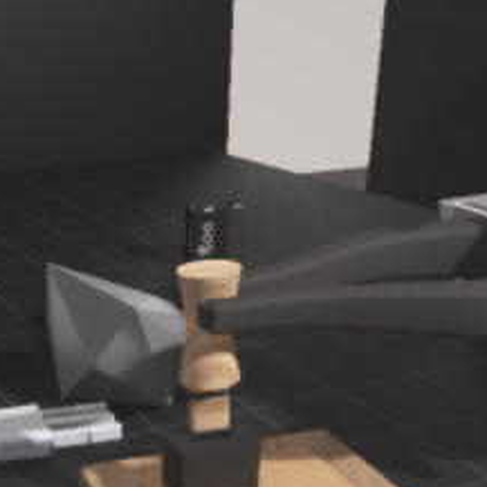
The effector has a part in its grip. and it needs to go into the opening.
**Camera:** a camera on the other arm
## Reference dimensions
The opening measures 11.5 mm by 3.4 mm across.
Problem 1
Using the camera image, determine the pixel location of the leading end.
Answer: (209, 427)
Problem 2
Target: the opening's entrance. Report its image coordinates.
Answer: (211, 436)
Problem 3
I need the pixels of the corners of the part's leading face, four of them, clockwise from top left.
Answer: (189, 428), (226, 422), (229, 427), (192, 432)
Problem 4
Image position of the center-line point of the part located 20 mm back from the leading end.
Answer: (209, 360)
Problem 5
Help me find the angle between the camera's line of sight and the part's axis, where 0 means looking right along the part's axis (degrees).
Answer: 61.7°
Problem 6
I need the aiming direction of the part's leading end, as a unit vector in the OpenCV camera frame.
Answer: [0.06, 0.89, 0.46]
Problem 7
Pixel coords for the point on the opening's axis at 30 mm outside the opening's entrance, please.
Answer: (215, 331)
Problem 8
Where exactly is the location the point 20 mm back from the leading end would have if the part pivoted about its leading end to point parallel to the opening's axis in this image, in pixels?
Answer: (211, 358)
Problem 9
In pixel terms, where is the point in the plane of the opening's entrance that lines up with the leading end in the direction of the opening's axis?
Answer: (209, 434)
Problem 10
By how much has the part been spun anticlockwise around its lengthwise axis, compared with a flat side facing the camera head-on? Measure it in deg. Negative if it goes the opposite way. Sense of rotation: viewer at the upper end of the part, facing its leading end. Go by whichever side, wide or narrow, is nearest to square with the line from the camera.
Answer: 17.1
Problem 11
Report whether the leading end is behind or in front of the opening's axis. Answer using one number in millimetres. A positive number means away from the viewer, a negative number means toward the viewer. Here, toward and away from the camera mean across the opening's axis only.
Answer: 1.7
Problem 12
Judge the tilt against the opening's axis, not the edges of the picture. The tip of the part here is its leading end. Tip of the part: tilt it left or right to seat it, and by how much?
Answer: Left by 2.0°
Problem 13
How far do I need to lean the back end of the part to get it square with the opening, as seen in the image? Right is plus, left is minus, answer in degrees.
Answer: 2.0°
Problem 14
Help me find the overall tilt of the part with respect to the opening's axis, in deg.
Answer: 3.8°
